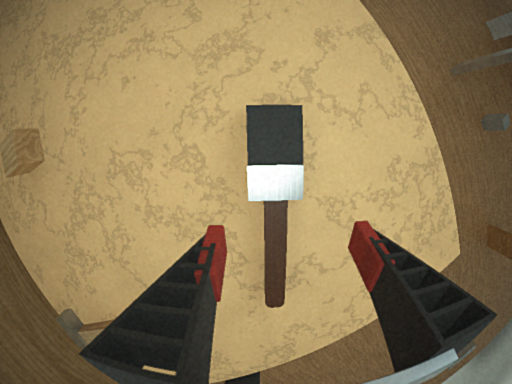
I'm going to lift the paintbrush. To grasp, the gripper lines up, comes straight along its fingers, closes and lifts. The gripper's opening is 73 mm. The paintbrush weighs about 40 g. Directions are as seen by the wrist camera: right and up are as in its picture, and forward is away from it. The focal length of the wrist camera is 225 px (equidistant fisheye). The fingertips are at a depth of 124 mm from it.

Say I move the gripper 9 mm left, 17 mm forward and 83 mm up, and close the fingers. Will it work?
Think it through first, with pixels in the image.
Open fingertips: (217, 107) and (325, 107)
Their height above the table: 26 mm
Way in: clear.
Between the pads: nothing. They close 12 mm short of it.
Answer: No

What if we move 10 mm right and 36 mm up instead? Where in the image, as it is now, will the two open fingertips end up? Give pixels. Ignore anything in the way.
(244, 174) and (366, 174)

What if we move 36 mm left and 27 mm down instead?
(169, 279) and (290, 281)
